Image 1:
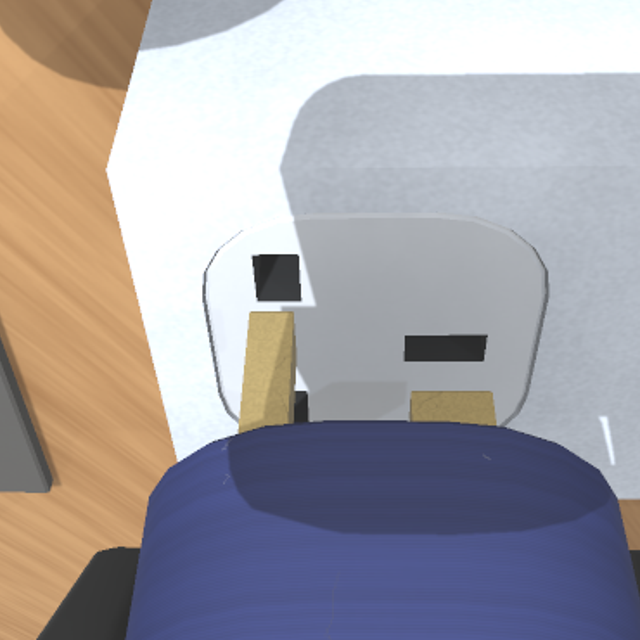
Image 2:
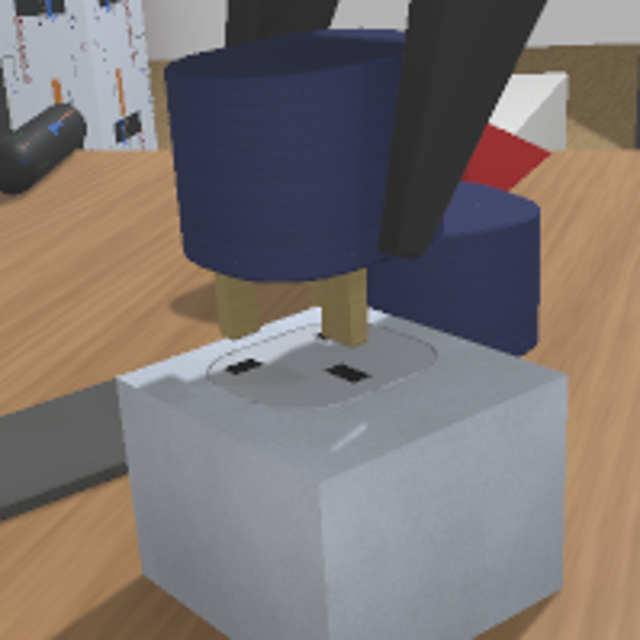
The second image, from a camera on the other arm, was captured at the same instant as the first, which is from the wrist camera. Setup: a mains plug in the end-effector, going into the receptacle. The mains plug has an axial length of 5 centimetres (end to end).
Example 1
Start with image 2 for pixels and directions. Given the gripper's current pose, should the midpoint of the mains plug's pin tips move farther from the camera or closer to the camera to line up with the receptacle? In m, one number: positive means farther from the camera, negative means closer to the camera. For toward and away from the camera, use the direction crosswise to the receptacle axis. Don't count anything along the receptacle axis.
0.0001
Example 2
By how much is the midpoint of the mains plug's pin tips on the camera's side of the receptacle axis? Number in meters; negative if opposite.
0.0001
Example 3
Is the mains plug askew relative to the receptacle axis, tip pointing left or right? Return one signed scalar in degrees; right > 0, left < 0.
0
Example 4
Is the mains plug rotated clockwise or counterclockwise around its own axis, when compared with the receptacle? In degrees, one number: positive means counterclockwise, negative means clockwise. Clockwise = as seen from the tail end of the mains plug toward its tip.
0
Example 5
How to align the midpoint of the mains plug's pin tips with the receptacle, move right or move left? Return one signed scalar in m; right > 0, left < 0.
0.0000
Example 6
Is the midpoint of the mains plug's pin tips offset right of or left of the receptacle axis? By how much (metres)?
0.0000 m
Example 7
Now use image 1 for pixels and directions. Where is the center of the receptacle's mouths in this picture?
(373, 348)
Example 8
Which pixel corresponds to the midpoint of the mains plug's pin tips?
(374, 399)
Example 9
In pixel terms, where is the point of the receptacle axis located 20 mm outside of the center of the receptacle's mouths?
(377, 524)
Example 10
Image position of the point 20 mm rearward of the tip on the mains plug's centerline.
(379, 593)
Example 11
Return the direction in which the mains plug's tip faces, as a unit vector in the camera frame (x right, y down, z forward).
[0.02, -0.70, 0.71]
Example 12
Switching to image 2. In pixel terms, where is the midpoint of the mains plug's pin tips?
(318, 330)
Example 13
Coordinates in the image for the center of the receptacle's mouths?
(320, 362)
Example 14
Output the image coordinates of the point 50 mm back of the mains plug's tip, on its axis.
(301, 51)
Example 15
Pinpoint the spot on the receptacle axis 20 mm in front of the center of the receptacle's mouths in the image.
(314, 259)
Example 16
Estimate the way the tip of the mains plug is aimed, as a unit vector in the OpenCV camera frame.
[0.11, 0.91, 0.41]
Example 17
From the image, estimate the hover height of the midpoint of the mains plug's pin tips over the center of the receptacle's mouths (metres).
0.0064 m
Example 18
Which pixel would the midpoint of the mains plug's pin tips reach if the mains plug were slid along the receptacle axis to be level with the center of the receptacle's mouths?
(320, 362)
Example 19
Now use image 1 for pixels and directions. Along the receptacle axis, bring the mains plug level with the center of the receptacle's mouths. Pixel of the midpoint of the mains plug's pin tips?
(373, 349)
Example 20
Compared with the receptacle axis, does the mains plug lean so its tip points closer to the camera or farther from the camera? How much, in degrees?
0°
